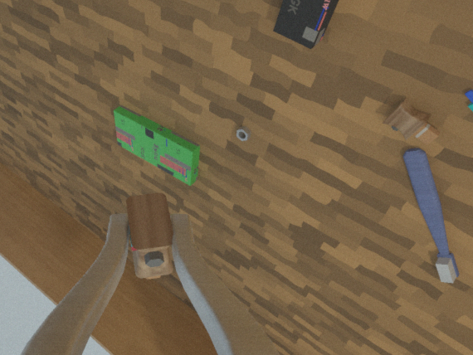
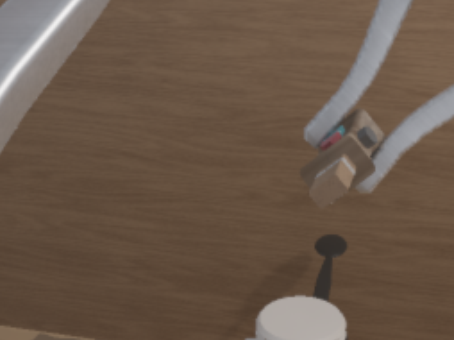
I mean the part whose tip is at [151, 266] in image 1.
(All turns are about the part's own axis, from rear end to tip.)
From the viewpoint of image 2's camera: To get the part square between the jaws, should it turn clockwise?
no

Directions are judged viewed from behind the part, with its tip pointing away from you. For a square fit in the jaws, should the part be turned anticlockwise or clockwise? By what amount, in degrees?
8° clockwise

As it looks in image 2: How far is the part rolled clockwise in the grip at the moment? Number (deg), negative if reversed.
8

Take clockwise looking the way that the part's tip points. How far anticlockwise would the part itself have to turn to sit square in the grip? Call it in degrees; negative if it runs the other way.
-8

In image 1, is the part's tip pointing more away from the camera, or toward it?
away
